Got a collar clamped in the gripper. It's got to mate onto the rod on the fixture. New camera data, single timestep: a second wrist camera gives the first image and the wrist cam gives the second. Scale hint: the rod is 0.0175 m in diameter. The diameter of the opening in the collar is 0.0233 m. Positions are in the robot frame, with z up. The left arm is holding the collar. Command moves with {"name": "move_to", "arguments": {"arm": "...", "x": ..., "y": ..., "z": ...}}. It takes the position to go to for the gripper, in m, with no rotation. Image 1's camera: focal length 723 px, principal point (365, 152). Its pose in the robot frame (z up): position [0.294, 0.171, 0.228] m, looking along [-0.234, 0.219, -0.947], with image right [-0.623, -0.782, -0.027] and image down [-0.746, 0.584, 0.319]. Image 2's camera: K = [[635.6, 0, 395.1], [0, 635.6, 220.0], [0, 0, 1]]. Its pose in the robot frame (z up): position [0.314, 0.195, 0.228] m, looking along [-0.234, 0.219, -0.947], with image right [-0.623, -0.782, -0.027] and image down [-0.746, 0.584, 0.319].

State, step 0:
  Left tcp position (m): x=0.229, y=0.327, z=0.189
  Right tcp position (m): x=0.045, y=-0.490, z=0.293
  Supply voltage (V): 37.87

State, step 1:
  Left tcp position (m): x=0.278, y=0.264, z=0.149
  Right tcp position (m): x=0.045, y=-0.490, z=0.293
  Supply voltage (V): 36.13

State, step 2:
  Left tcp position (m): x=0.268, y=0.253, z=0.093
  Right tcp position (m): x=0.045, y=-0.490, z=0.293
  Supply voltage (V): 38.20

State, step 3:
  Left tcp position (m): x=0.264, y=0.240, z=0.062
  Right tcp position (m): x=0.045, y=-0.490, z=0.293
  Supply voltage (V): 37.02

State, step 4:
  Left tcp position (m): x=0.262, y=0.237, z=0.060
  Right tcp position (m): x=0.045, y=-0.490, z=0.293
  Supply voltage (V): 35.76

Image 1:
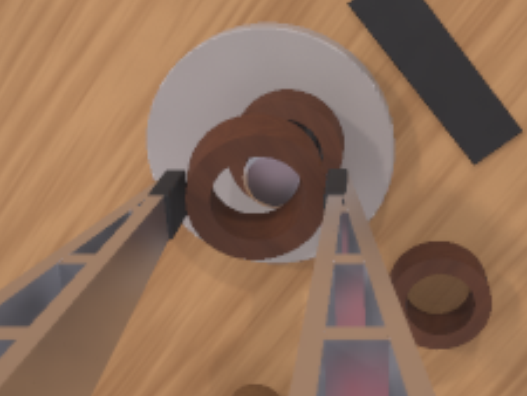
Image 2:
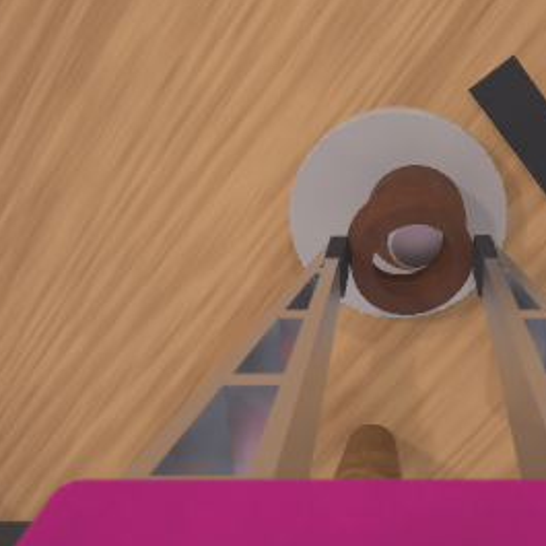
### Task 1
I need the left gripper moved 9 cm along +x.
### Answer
{"name": "move_to", "arguments": {"arm": "left", "x": 0.352, "y": 0.237, "z": 0.060}}
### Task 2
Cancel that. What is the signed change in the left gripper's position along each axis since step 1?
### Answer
x=-0.016, y=-0.027, z=-0.089
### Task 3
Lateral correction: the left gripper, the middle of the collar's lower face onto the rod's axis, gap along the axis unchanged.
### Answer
{"name": "move_to", "arguments": {"arm": "left", "x": 0.256, "y": 0.237, "z": 0.060}}
